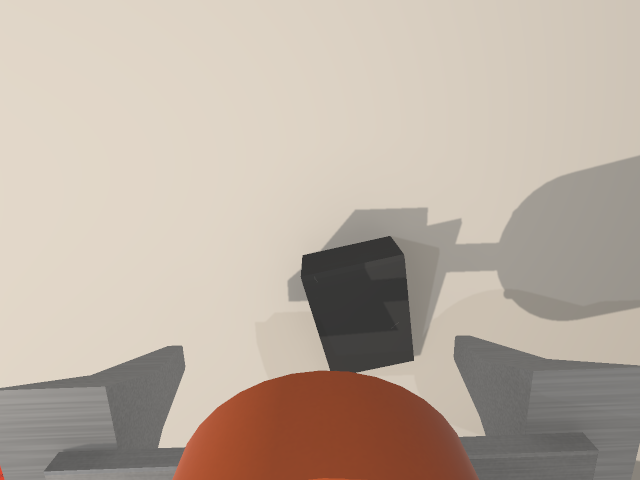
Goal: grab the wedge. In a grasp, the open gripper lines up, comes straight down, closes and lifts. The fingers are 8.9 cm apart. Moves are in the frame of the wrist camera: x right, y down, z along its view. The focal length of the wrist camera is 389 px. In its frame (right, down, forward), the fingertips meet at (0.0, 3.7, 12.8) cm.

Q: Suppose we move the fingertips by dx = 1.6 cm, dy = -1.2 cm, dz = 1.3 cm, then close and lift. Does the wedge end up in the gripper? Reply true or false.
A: false

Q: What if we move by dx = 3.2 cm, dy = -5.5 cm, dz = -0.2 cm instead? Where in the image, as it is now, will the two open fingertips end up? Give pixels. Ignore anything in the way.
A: (281, 188) and (556, 179)
